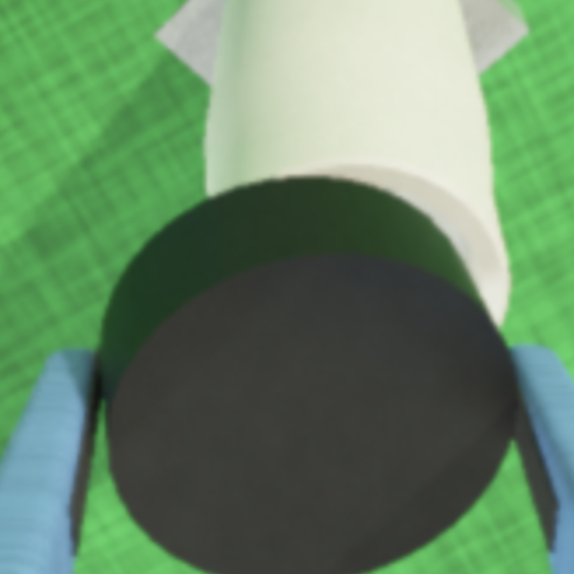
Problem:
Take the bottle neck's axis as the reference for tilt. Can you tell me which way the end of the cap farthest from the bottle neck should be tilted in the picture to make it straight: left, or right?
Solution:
Left

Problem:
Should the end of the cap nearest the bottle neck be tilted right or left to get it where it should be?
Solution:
right

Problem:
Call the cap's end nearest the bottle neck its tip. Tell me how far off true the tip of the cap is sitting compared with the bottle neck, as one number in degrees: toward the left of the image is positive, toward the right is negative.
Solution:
10°

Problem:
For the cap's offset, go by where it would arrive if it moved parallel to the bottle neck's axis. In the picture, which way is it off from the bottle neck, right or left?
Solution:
left

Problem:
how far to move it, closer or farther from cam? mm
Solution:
farther, 6.2 mm

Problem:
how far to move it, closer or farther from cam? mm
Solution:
farther, 6.2 mm
